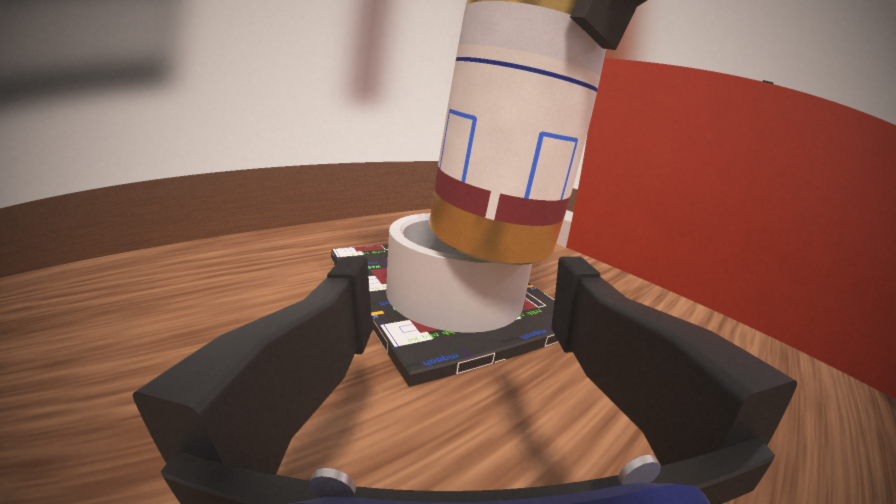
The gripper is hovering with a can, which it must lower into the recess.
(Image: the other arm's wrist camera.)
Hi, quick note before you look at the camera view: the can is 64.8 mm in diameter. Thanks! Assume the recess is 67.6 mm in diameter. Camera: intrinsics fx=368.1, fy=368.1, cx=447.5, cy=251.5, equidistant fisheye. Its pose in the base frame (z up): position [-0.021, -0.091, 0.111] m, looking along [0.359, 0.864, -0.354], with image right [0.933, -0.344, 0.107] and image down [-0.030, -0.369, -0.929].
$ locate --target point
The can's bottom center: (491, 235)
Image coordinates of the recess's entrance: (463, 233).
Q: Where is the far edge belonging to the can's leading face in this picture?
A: (492, 215)

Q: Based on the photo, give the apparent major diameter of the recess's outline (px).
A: 119 px

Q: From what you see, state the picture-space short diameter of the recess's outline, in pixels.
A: 37 px

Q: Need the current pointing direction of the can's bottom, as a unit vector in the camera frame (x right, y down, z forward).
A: [-0.16, 0.88, 0.44]

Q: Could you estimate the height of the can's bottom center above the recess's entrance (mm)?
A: 7.4 mm

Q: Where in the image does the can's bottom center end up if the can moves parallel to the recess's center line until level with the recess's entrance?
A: (489, 248)

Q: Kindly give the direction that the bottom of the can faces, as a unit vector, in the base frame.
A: [-0.02, 0.11, -0.99]

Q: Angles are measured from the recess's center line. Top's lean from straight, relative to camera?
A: 5.3° toward the camera.

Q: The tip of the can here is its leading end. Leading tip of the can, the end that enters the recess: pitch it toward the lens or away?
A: Toward the lens

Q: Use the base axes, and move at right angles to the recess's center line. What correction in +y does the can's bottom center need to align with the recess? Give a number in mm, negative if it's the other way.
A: +24.8

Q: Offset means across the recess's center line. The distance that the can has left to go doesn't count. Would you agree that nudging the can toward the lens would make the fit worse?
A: Yes

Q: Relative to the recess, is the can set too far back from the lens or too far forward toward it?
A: Too far forward toward the lens, 20.0 mm.

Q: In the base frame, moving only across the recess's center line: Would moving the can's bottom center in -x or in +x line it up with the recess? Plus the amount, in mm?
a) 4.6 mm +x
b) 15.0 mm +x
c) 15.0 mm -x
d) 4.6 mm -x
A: d

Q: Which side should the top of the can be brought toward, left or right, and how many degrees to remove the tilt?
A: Left, 3.9°

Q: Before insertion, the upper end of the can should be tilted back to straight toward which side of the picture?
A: Left

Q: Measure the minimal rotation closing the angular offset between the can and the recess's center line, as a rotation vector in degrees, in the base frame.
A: [-6, -1, 0]
